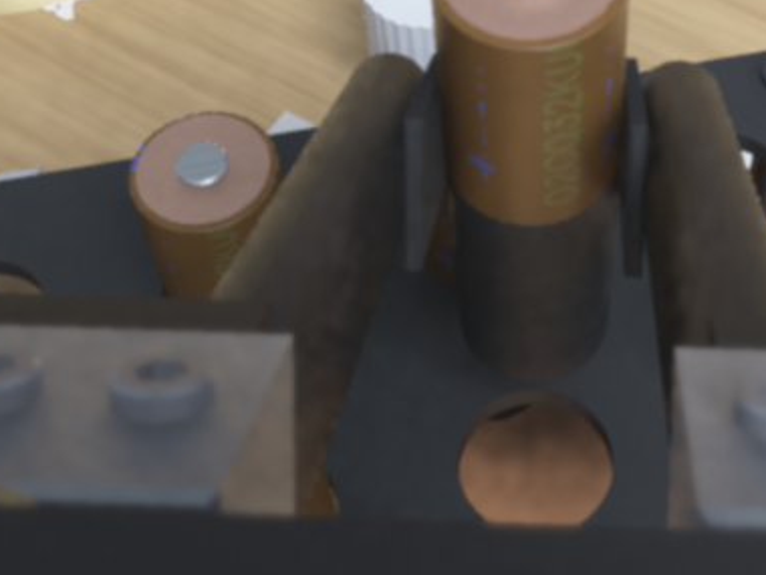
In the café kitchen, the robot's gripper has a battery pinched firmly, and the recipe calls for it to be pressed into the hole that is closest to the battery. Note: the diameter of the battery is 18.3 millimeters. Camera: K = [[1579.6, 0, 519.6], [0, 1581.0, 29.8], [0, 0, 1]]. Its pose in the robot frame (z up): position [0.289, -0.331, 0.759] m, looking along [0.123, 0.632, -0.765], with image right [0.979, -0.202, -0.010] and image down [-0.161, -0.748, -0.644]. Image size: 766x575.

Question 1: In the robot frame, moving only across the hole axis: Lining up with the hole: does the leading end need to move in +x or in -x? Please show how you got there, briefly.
Move right ≈ 0.0 mm, along [0.98, -0.20, 0.00]
Move away from the camera ≈ -12.0 mm, along [0.20, 0.98, 0.00]
x: 0.0 × 0.98 + -12.0 × 0.2 = -2.4 mm
Final answer: -x

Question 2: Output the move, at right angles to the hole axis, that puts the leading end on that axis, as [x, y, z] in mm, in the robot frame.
[-2.4, -11.8, 0.0]

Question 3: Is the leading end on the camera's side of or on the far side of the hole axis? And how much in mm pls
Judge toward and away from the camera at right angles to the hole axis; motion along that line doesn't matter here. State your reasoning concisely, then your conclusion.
Leading end at [534, 313], hole at [535, 460]
Gap along the axis ≈ 15.1 mm
Pushed straight in, it lands at [534, 373]
Its miss has a component of 87.4 px away from the camera
Scale that way ≈ 7.27 px/mm
Offset = 87.4 / 7.27 = 12.0 mm
Final answer: 12.0 mm to the far side

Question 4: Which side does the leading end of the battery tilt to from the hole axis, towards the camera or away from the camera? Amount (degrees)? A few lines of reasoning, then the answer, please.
If it were straight, the battery would be seen about 30° from end-on
It's seen about 28° from end-on
Its rear end leans 30 - 28 = 2° towards the camera, so its leading end points away from the camera
Final answer: 2 deg away

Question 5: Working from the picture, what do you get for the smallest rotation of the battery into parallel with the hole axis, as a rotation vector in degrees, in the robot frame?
[-2, 1, 0]
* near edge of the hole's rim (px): [536, 535]
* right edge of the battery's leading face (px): [609, 313]
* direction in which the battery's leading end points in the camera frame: [0.01, 0.62, 0.78]
